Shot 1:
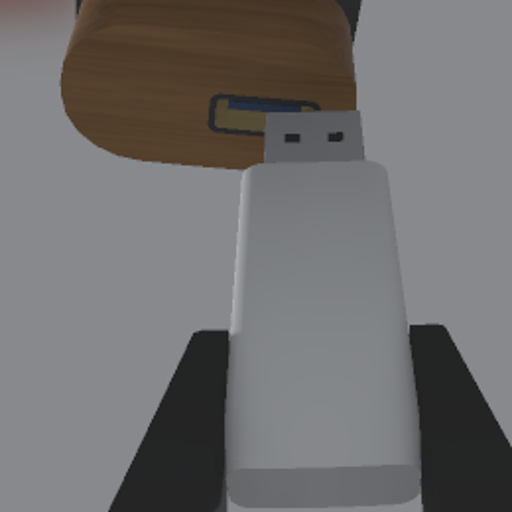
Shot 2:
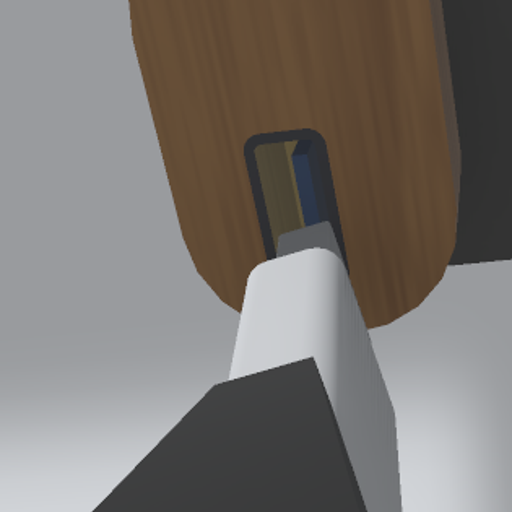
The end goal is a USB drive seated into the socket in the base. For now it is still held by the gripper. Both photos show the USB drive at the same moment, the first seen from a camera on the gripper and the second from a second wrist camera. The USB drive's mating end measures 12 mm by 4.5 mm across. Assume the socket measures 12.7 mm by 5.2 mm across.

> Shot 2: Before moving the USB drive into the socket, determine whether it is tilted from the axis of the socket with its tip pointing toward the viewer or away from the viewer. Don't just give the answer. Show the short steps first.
If it were straight, the USB drive would be seen about 27° from end-on
It's seen about 23° from end-on
Its back end leans 27 - 23 = 4° toward the viewer, so its tip points away from the viewer
Answer: Away

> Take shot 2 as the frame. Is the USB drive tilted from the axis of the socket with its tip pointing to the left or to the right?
Left

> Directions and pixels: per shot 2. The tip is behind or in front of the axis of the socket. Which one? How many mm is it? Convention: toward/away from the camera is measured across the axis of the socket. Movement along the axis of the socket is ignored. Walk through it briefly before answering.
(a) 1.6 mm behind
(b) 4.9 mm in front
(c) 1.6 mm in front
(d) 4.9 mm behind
Shot 2: tip at (326, 289), socket at (297, 213)
Shot 1: tip at (313, 124), socket at (263, 117)
Let g be the gap along the axis, d the offset away from shot 2's camera, and s the offset to the right in shot 2
s ≈ 4.4 mm
In shot 2 it looks 5.2 mm out along the axis: 0.4 g + 0.91 d - 0.05 s = 5.2
In shot 1 it looks 0.8 mm out along the axis: 0.68 g + 0.39 d - 0.62 s = 0.8
Solving: g = 2.4 mm, d = 4.9 mm
Answer: d

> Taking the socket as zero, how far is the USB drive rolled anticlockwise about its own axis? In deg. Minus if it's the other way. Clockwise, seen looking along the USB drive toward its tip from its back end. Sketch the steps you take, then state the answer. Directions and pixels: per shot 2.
Across its tip, its midline runs from (301, 297) to (351, 282)
Matched to the socket, that would run from (300, 293) to (352, 286)
So it's rolled about 8° anticlockwise
Answer: 8

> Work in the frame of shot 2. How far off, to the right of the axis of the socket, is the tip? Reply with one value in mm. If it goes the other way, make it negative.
4.4

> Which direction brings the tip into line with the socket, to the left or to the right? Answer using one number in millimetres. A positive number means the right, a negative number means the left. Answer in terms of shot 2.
-4.4
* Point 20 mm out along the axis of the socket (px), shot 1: (262, 233)
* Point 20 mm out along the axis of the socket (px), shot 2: (256, 319)
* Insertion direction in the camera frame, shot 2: [0.04, -0.50, 0.87]
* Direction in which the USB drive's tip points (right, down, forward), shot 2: [-0.07, -0.46, 0.89]
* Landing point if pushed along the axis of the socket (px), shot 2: (329, 277)
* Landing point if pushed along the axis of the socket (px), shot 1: (312, 111)

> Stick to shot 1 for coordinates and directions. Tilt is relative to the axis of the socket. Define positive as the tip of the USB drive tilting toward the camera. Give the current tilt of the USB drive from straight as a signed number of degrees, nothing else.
-7

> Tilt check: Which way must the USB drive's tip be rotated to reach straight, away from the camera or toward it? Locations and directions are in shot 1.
The tip must be rotated 7° toward the camera.
